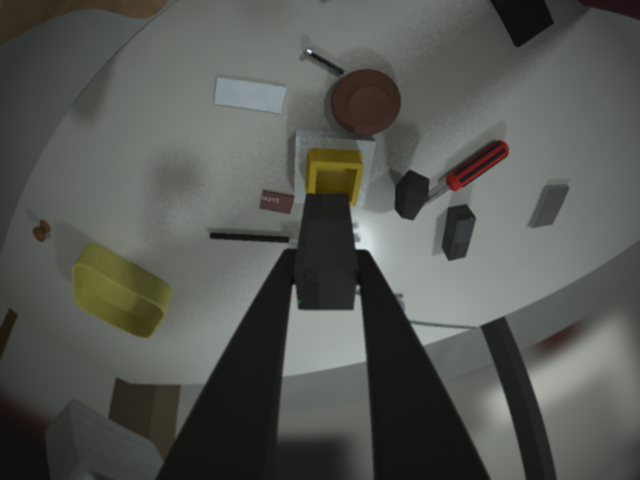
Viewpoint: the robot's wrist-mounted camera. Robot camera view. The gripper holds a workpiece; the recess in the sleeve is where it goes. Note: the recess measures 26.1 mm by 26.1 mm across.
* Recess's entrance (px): (335, 185)
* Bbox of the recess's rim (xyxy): [314, 167, 357, 201]
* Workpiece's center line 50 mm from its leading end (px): (326, 280)
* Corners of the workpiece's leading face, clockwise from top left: (305, 193), (348, 193), (346, 228), (307, 228)
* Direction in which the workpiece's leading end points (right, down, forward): [0.01, -0.60, 0.80]
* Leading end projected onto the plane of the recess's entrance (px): (321, 172)
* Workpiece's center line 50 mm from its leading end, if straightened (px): (337, 292)
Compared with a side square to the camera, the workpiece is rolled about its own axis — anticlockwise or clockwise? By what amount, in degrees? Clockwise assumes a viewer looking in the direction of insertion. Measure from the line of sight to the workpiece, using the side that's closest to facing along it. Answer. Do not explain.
0 degrees
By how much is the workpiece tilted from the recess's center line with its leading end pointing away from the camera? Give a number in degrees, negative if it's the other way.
9
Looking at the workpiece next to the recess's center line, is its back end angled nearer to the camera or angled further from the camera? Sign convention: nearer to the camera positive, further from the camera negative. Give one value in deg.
9
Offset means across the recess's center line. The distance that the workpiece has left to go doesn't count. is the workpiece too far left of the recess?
yes
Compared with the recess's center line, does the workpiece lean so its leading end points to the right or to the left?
Right
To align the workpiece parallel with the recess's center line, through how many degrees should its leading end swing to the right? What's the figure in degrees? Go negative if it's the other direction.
-4
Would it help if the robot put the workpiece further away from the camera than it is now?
Yes
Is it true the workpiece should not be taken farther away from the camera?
No
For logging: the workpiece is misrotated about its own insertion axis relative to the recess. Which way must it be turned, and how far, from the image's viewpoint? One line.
clockwise 4 degrees
